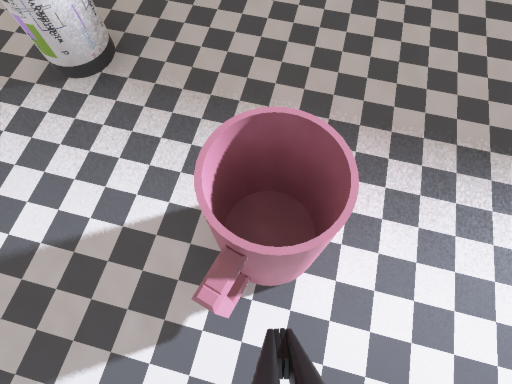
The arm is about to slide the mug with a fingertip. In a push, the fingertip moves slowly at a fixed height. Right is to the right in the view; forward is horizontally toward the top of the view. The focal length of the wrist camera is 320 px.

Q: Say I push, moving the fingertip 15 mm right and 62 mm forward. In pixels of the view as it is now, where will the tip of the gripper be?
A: (304, 213)

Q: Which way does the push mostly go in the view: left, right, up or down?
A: up

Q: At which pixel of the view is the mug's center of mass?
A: (266, 223)

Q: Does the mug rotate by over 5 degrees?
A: Yes.
